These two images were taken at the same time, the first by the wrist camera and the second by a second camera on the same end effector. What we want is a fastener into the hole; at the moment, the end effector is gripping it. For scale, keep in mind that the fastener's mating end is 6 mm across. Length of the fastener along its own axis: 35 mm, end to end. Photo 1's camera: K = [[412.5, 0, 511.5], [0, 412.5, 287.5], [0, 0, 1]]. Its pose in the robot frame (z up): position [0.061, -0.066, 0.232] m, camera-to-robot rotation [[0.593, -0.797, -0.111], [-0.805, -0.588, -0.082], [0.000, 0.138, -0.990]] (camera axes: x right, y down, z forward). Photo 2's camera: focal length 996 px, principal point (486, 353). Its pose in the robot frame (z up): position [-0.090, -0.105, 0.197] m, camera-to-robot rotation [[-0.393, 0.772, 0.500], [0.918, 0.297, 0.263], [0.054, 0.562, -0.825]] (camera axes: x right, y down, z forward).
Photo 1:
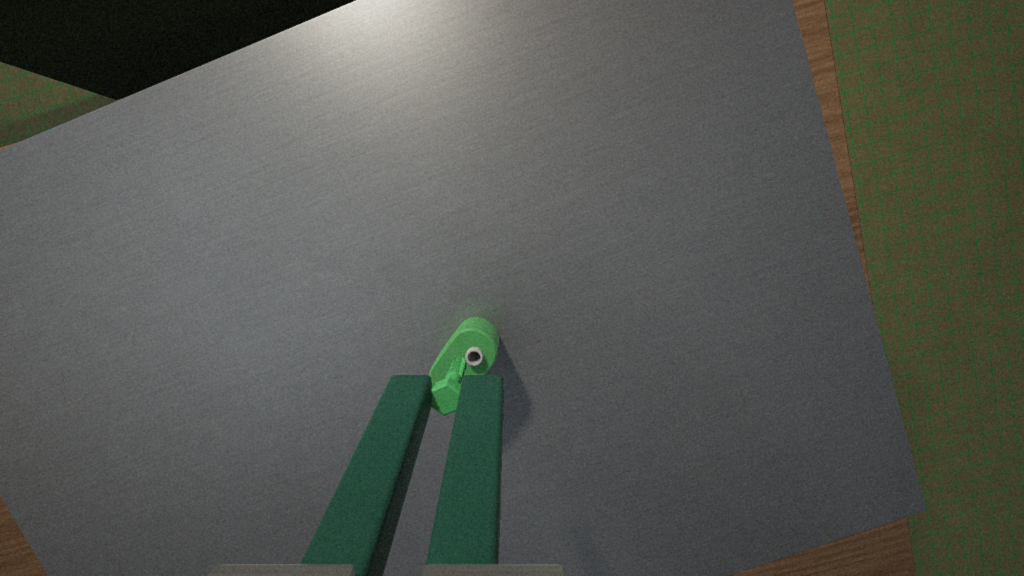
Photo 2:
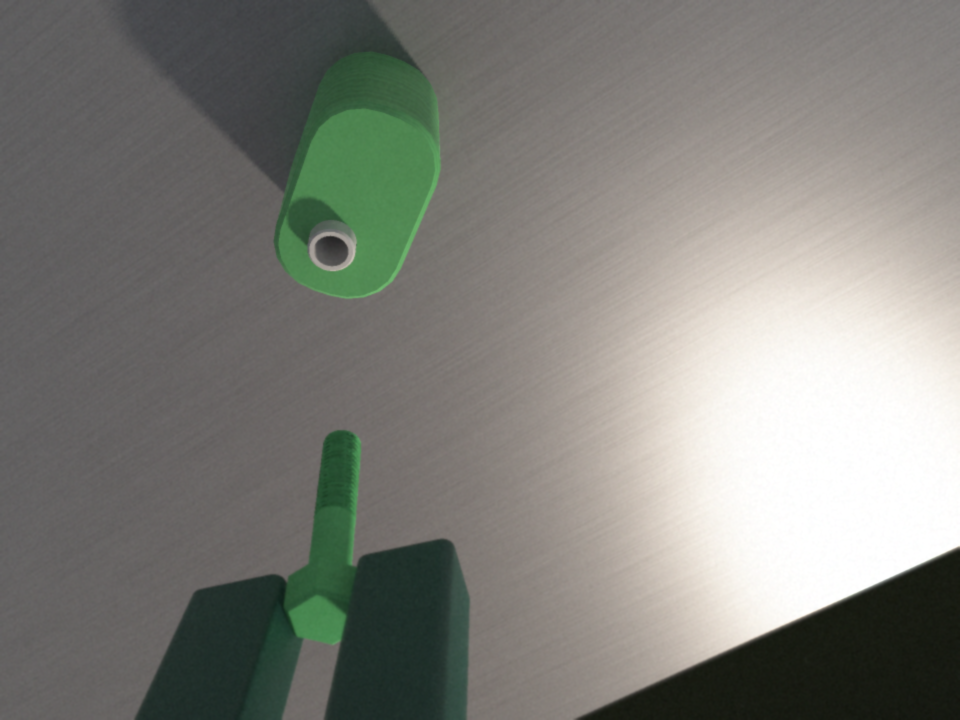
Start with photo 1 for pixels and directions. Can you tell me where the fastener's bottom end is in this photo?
(459, 363)

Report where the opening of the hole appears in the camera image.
(474, 357)

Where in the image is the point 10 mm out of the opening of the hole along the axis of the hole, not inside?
(472, 363)

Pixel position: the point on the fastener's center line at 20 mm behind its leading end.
(452, 382)

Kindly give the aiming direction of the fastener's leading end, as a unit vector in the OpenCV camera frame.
[0.00, -0.14, 0.99]

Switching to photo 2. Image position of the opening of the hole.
(331, 251)

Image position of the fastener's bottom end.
(342, 443)

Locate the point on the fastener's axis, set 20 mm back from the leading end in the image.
(333, 535)

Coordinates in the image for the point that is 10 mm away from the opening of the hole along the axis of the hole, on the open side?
(327, 278)

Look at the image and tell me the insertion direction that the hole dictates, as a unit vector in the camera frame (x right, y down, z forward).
[-0.05, -0.56, 0.83]

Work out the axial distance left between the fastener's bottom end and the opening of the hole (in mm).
43.4

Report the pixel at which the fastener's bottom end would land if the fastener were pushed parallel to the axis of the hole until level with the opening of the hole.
(357, 299)

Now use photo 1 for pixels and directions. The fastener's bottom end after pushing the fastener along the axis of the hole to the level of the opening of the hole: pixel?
(470, 335)

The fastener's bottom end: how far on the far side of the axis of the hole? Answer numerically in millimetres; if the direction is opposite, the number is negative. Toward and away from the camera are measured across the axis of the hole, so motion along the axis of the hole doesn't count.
-10.1

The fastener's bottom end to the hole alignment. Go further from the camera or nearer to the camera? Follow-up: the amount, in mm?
10.1 mm further

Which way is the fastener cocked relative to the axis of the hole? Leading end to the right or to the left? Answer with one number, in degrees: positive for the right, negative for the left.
0
